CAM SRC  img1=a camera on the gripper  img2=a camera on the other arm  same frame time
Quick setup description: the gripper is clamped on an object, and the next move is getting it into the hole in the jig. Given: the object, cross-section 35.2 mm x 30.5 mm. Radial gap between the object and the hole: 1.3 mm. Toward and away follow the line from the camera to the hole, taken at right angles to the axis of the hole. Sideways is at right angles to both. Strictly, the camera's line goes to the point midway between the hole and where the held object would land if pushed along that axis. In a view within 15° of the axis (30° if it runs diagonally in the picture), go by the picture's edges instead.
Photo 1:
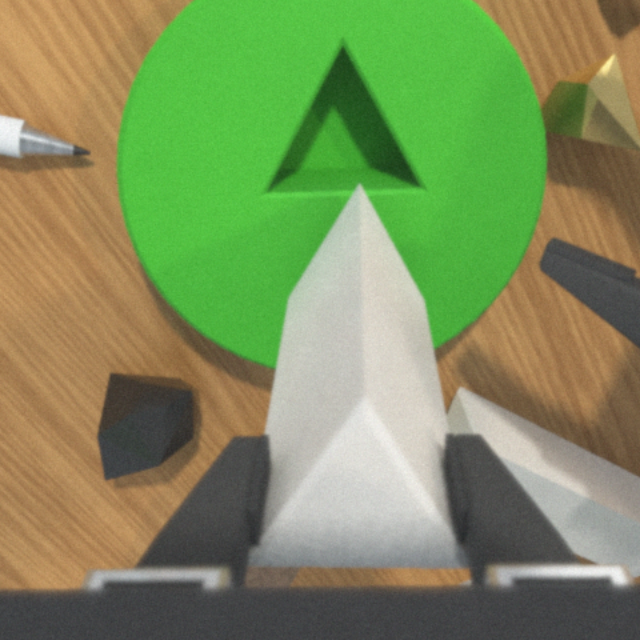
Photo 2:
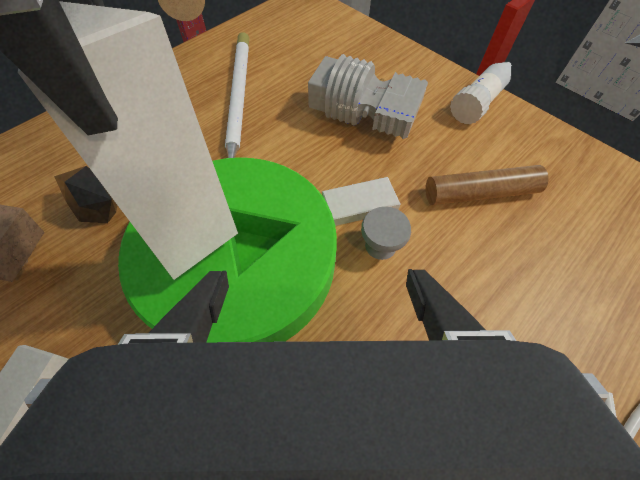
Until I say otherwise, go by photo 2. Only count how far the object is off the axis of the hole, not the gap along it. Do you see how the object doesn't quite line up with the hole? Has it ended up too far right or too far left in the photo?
It's ended up too far left.
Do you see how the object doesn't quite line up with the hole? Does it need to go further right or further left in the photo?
It needs to go further right.
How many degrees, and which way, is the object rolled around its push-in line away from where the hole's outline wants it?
2° clockwise.
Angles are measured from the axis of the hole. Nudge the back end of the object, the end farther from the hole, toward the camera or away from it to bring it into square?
Toward the camera
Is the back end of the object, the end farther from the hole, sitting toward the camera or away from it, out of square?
Away from it
